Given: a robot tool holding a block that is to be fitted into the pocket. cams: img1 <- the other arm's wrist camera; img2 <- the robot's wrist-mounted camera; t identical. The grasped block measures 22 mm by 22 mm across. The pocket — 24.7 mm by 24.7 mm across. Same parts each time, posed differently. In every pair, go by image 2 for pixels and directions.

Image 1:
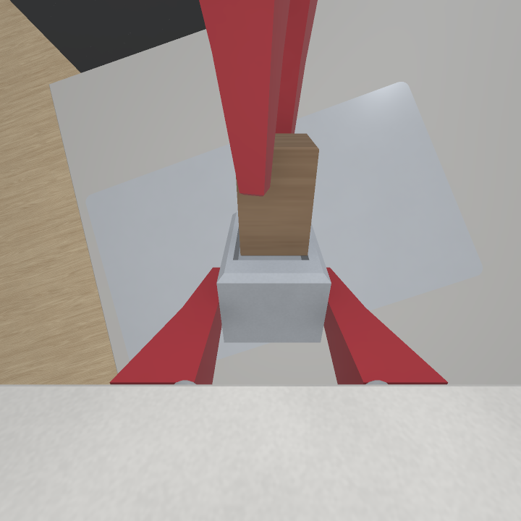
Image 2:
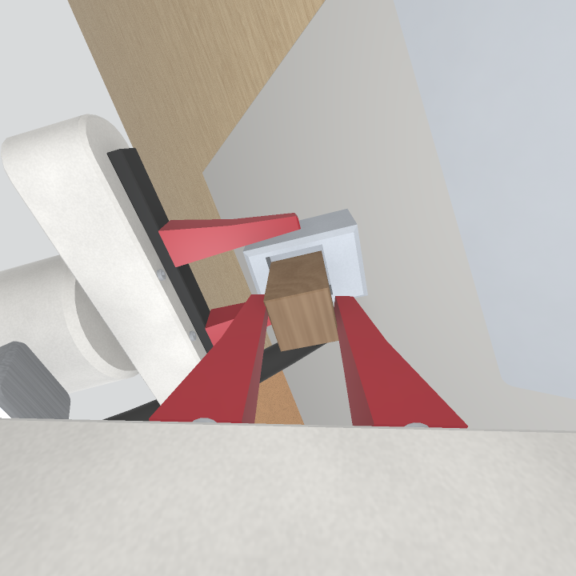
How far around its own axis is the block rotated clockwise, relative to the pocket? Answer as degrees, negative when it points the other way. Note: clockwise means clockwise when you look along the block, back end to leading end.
0.0
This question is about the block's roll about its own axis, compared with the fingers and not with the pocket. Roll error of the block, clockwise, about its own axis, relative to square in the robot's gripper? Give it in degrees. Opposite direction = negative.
-15.0
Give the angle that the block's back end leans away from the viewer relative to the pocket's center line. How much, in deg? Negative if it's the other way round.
0.0
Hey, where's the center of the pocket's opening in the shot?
(300, 276)
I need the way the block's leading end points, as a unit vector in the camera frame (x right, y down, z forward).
[0.02, -0.48, 0.88]
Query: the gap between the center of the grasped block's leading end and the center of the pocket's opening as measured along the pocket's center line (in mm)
0.2

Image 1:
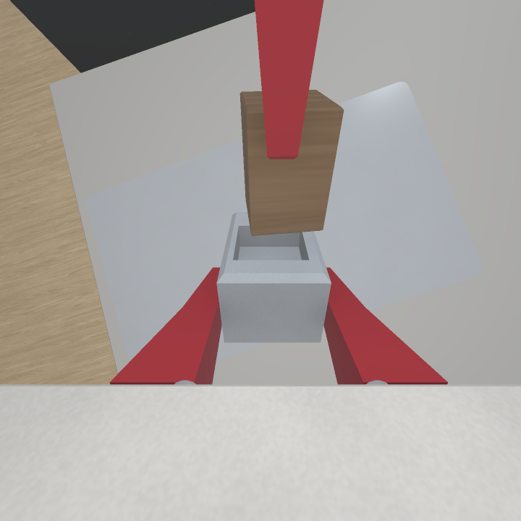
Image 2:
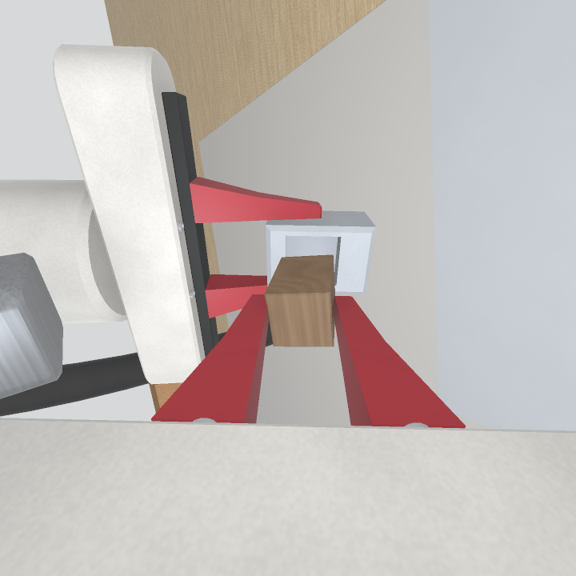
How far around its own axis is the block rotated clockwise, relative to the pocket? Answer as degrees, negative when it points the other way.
-7.3
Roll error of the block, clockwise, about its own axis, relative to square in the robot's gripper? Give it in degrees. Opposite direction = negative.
-7.2
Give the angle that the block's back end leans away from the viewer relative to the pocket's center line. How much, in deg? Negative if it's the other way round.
-1.2
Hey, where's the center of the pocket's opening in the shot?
(312, 261)
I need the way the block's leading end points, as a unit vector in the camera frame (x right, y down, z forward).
[0.15, -0.48, 0.87]
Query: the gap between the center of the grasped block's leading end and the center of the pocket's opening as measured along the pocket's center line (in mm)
11.0

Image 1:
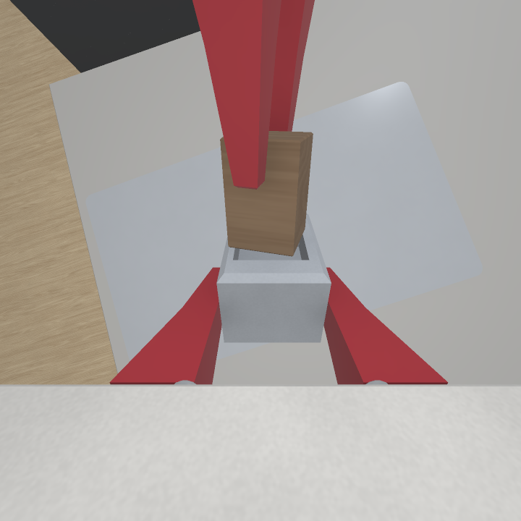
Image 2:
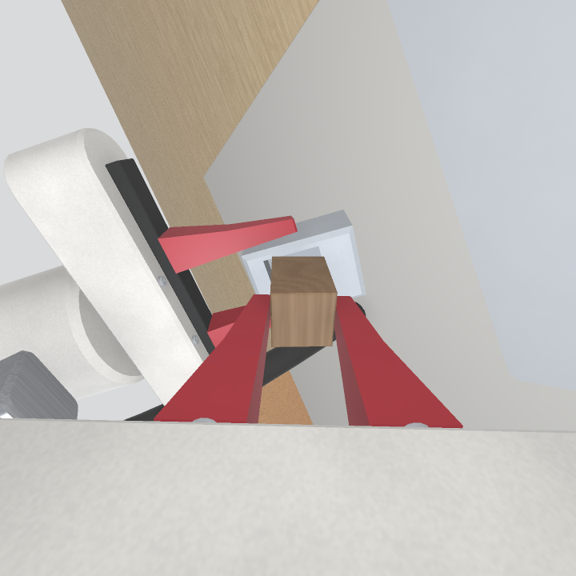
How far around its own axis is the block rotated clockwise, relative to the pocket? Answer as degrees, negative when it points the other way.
17.2
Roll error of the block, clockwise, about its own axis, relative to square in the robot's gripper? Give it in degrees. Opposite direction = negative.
0.0
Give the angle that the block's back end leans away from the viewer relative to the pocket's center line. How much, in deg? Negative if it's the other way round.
-0.9
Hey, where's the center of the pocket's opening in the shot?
(298, 278)
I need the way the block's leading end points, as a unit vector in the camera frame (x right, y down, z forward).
[-0.04, -0.47, 0.88]
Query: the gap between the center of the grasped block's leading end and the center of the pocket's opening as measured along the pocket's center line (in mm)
1.4
